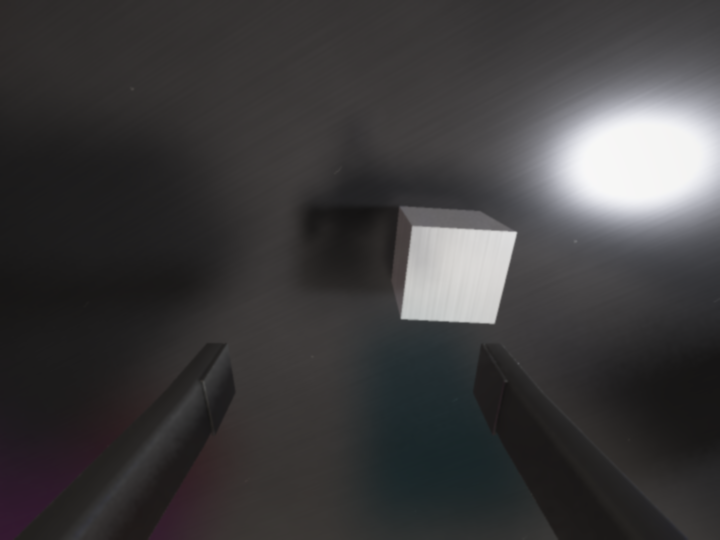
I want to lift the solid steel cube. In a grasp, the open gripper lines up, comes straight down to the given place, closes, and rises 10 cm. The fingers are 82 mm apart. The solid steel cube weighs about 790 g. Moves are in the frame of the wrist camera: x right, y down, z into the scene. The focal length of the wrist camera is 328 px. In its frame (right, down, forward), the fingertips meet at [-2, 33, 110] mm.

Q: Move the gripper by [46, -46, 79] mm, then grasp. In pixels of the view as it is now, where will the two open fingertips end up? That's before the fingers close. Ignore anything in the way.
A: [365, 247] and [507, 248]

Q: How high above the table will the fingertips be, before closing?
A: 8 mm

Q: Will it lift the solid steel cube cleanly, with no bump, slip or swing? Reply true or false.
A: true

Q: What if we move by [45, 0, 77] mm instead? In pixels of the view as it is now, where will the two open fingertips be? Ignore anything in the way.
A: [363, 327] and [506, 328]

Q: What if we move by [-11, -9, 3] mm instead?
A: [204, 339] and [441, 340]

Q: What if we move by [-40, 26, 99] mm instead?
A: [230, 363] and [359, 363]

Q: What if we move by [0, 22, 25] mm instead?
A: [256, 402] and [454, 402]
